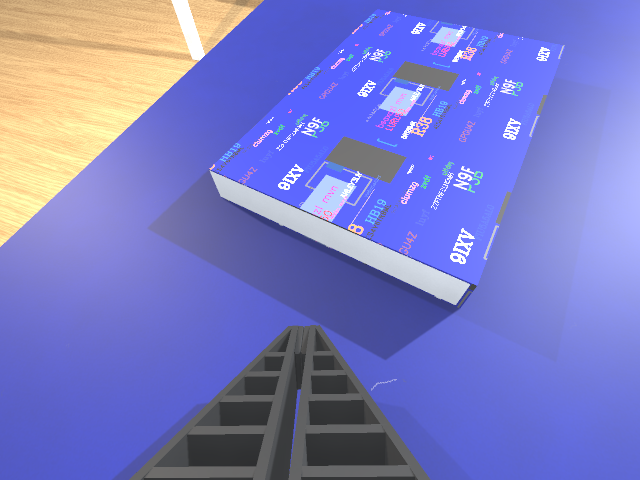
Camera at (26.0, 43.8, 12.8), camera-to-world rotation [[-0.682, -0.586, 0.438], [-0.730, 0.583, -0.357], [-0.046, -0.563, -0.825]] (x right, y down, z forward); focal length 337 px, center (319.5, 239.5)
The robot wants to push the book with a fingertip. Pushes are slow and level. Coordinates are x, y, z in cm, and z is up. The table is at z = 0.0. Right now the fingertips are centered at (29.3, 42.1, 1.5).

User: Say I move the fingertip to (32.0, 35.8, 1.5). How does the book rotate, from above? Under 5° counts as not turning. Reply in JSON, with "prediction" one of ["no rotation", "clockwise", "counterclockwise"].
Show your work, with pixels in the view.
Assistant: The push goes from (305, 342) to (370, 197).
In the view, it goes mostly up.
The center of mass is at (406, 115). Projected to the push's height, it's at (408, 107).
The push's line passes through the center of mass.
Pushing up, through the center of mass, slides it with almost no turn.
Answer: {"prediction": "no rotation"}

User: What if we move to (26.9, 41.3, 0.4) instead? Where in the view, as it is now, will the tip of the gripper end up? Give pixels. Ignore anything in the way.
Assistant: (371, 386)

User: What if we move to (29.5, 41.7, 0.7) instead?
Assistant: (311, 337)

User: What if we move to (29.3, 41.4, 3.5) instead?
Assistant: (318, 304)

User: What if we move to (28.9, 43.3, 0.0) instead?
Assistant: (291, 385)

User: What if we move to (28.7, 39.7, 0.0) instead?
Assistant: (365, 321)

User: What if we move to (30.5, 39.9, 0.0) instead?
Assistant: (329, 294)
